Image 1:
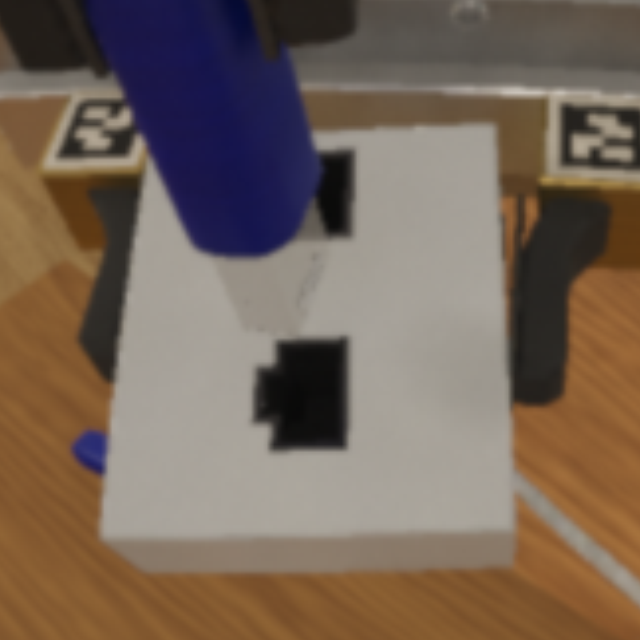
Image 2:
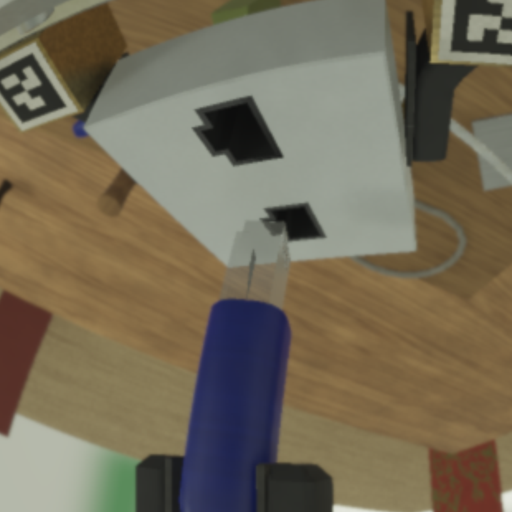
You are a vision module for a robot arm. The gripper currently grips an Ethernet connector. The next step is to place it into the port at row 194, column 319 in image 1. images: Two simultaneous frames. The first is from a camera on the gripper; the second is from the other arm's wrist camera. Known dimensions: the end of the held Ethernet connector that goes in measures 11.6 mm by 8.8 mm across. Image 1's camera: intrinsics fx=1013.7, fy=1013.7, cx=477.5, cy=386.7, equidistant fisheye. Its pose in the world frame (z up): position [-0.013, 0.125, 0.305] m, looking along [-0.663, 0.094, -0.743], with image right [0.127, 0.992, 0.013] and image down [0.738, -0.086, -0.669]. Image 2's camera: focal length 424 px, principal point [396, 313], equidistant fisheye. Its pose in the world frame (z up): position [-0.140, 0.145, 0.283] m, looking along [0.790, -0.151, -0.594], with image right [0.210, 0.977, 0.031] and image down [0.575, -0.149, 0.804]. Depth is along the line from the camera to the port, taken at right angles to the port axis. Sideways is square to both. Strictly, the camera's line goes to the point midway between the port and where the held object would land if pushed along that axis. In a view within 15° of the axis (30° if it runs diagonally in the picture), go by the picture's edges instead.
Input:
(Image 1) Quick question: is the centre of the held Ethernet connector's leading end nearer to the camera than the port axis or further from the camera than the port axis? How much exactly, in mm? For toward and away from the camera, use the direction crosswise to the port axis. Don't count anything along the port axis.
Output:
Nearer, 17.2 mm
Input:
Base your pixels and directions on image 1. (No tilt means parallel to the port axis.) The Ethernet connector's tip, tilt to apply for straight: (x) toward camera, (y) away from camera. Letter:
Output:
y
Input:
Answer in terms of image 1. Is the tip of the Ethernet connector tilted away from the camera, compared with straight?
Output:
No
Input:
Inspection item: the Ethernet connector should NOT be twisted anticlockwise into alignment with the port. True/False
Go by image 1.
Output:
False
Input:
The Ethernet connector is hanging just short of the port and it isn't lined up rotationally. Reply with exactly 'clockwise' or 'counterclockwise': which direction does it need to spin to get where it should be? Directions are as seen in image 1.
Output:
counterclockwise
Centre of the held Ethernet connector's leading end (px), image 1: [288, 291]
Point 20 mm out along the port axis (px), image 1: [293, 92]
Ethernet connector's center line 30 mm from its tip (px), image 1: [215, 91]
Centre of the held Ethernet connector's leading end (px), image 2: [269, 240]
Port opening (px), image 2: [241, 134]
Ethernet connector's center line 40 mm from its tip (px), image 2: [230, 480]
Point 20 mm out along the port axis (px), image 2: [217, 255]
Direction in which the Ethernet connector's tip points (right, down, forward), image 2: [0.04, -0.91, 0.42]
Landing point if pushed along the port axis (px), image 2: [274, 201]
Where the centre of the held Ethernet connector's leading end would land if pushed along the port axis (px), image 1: [300, 324]
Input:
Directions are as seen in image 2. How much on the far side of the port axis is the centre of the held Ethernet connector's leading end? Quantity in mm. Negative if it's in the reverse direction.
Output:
17.1
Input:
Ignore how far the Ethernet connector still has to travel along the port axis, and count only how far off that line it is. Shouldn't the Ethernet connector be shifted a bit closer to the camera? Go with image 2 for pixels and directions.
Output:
Yes
